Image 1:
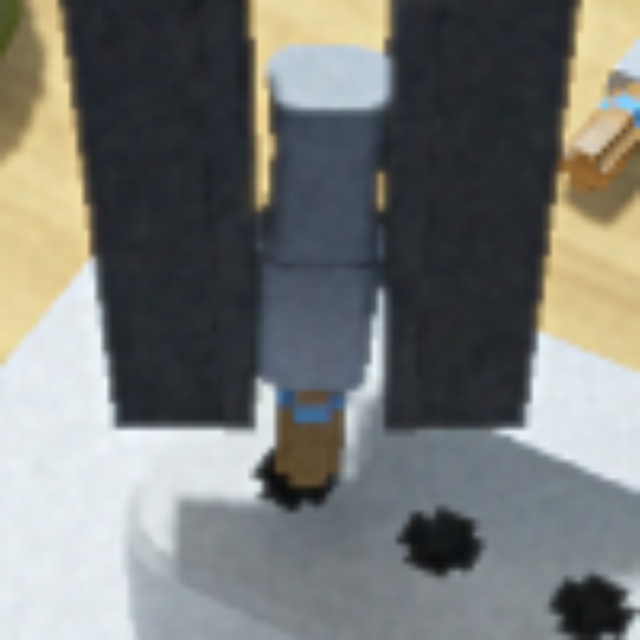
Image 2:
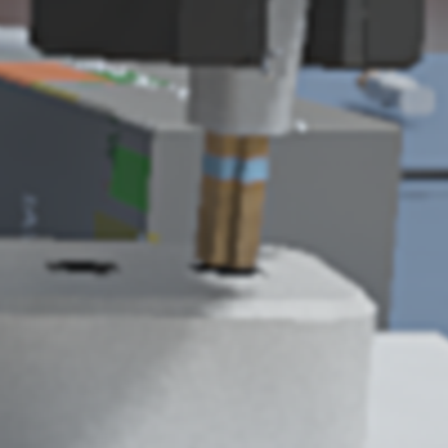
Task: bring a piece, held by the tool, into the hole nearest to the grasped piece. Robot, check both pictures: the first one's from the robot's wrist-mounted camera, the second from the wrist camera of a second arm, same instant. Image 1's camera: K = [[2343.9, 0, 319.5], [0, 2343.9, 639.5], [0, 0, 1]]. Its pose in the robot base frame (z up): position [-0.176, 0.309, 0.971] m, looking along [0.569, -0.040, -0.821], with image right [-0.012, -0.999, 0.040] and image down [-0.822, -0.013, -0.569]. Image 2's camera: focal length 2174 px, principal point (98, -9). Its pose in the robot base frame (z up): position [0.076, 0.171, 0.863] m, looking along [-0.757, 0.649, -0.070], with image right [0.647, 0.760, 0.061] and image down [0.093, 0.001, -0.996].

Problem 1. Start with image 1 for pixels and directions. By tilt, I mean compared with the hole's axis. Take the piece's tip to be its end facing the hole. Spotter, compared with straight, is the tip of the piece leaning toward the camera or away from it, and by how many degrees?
Toward the camera, 2°
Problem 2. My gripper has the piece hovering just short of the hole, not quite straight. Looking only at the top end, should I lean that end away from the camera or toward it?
Toward the camera.
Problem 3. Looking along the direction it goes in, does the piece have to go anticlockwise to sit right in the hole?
No
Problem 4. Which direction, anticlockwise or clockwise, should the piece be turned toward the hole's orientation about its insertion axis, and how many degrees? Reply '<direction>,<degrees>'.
clockwise,28
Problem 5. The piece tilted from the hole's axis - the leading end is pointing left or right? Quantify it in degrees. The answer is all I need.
0 degrees
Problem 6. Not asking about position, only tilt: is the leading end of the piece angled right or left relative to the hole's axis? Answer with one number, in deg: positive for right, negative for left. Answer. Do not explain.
0
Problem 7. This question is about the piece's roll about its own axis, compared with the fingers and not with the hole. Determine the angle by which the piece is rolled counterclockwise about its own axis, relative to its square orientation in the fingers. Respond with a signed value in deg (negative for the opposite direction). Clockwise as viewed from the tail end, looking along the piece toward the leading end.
0
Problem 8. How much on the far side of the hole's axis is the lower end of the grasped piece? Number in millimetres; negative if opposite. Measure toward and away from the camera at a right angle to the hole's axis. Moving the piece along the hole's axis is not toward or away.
0.8
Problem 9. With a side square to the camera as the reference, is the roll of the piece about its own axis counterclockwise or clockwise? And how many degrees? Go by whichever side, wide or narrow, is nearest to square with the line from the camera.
Hard to tell from this view: somewhere between 13 degrees clockwise and 16 degrees counterclockwise. A closer look or another angle would help.
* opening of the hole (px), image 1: (294, 477)
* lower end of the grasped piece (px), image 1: (308, 462)
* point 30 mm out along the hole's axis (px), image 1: (308, 203)
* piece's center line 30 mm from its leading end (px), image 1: (324, 174)
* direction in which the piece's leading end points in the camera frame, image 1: [-0.04, 0.60, 0.80]
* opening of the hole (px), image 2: (227, 269)
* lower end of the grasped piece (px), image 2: (225, 260)
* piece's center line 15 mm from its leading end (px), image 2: (241, 90)
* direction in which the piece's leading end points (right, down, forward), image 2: [-0.08, 0.99, 0.10]
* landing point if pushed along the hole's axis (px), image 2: (224, 272)
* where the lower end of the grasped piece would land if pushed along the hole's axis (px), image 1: (307, 470)
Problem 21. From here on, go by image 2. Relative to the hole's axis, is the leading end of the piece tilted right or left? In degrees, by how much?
left, 1 degree
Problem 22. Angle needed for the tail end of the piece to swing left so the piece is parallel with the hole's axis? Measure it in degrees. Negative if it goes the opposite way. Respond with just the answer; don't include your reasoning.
1
